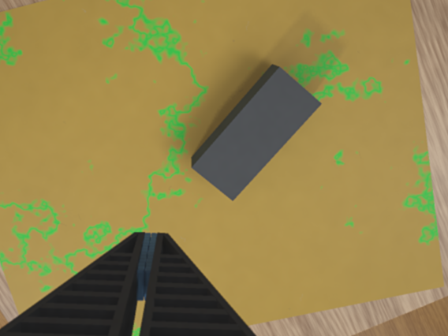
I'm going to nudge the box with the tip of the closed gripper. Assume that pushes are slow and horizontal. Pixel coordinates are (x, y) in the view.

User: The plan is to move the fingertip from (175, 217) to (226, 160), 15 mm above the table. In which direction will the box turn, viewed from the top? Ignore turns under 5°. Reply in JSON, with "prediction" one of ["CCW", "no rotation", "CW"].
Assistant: {"prediction": "no rotation"}
